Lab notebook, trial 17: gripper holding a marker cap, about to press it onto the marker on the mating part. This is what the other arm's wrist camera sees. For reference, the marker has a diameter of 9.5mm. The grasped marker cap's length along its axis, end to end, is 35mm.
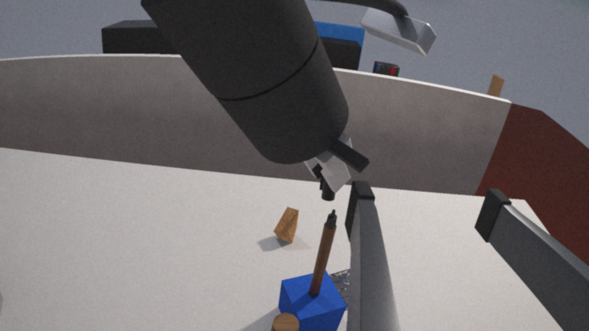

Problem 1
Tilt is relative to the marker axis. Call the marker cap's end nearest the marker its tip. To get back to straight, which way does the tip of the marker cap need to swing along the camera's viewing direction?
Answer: Away from the camera

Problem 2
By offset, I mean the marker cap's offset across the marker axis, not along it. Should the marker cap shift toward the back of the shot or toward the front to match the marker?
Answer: Toward the front

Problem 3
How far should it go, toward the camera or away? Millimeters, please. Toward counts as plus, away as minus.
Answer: +4.9 mm

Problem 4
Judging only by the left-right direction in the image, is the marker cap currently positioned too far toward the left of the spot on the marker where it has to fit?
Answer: Yes

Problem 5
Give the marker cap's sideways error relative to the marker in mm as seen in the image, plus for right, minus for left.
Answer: -7.4 mm

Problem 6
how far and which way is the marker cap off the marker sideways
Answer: 7.4 mm left
